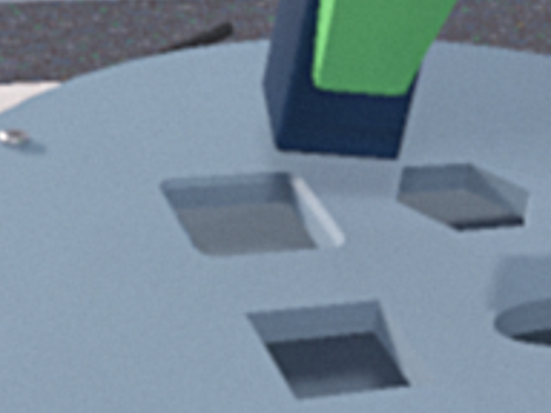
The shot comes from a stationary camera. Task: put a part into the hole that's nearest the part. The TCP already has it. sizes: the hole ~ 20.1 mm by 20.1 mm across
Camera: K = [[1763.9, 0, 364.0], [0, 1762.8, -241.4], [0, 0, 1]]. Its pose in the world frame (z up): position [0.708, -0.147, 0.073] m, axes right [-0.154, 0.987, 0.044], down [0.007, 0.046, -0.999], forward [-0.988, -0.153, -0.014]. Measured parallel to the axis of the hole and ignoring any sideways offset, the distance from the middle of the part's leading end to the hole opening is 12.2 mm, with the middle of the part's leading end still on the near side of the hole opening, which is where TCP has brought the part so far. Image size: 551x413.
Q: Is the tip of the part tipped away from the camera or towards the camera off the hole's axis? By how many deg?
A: Away, 7 deg
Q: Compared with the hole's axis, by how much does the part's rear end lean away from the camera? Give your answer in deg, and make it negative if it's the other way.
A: -7
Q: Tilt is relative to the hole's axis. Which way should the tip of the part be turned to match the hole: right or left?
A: Right
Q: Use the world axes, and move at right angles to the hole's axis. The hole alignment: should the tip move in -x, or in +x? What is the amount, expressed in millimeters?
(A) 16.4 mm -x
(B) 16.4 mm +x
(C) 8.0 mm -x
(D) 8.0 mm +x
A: D
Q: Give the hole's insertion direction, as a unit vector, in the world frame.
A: [-0.20, -0.13, -0.97]
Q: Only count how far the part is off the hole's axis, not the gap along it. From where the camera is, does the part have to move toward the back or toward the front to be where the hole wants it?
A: front
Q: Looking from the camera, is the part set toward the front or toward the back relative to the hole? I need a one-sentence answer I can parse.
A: It is set toward the back.
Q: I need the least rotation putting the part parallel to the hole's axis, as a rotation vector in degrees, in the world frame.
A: [5, -6, 0]
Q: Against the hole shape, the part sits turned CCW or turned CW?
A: CW
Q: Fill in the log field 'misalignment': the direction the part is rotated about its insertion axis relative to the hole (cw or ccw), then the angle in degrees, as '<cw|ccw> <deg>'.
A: cw 12
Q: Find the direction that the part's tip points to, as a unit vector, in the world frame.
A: [-0.30, -0.21, -0.93]
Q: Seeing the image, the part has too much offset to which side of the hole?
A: The right
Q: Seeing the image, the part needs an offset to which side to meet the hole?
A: The left
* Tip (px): x=328, y=122
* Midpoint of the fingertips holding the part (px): x=346, y=49
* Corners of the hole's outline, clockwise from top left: x=162, y=182, x=291, y=173, x=341, y=242, x=205, y=254
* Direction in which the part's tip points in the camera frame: [-0.20, 0.92, 0.35]
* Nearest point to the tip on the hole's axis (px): x=261, y=133
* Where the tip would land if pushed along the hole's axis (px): x=316, y=198
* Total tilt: 8 deg
